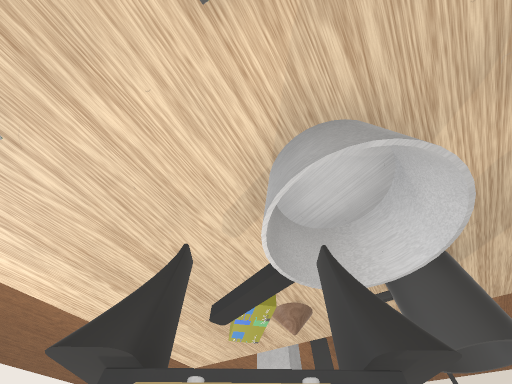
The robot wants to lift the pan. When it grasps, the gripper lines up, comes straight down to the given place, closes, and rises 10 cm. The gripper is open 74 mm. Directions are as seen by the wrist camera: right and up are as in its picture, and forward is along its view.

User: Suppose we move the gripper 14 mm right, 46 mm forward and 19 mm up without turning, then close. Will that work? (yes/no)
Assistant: yes
